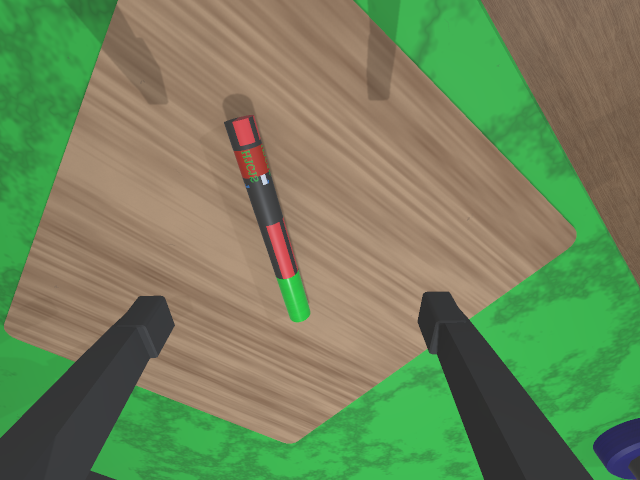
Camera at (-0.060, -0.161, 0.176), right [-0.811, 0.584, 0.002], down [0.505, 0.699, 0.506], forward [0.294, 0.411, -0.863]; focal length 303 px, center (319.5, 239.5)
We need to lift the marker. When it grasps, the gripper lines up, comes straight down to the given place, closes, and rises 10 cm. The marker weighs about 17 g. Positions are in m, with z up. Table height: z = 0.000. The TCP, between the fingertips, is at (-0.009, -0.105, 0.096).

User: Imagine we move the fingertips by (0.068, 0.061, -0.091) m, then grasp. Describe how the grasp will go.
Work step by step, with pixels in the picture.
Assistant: Open fingertips: (225, 313) and (340, 311)
Their height above the table: 0.004 m
Way in: clear.
The fingers overlap it by 0.012 m from their tips.
Width at the pads: 0.016 m
Once gripped, the pads press on it head-on.
Weight: about 17 g
Center of mass: (275, 234), 0.069 m horizontally from the middle of where it's gripped
The pads can hold that.
Answer: It's held firmly, and lifts cleanly.

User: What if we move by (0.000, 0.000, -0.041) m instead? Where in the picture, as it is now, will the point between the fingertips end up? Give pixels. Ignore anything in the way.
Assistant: (300, 248)

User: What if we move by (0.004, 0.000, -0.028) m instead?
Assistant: (292, 267)

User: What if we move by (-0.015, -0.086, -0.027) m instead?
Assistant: (162, 48)

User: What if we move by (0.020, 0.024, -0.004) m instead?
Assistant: (293, 359)
